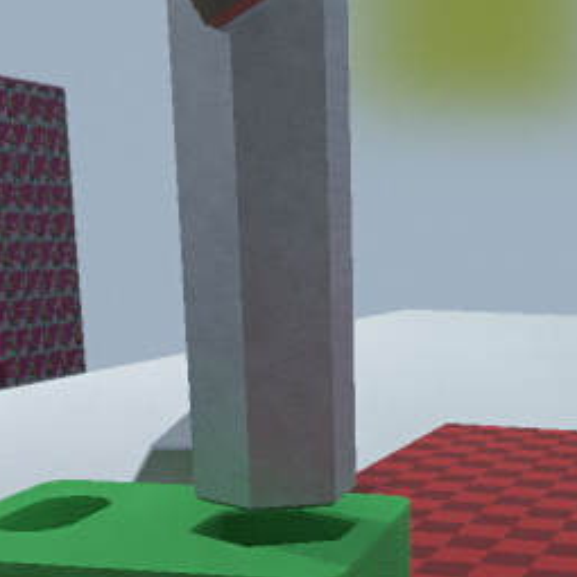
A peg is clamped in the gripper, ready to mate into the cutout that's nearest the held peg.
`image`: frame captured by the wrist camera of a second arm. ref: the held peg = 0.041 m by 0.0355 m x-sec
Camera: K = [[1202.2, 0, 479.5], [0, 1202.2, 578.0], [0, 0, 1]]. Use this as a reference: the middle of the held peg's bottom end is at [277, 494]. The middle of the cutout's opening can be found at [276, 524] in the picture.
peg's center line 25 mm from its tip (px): [274, 395]
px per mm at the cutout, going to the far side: 0.9
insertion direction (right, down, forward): [-0.02, 0.96, 0.28]
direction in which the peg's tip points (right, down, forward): [-0.01, 0.96, 0.28]
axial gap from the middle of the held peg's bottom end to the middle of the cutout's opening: 8 mm
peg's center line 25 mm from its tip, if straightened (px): [274, 395]
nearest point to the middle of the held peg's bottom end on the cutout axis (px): [275, 494]
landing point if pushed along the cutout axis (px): [278, 525]

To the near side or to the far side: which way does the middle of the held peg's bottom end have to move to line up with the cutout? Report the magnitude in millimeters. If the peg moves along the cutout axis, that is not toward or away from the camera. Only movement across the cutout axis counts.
Unclear from this view: somewhere between 4 mm to the near side and 6 mm to the far side. I'd look again from closer, or from another side.

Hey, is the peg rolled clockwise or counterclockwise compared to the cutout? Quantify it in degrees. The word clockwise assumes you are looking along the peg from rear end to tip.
0°

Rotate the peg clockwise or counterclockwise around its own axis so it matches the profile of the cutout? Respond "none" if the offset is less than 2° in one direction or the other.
none
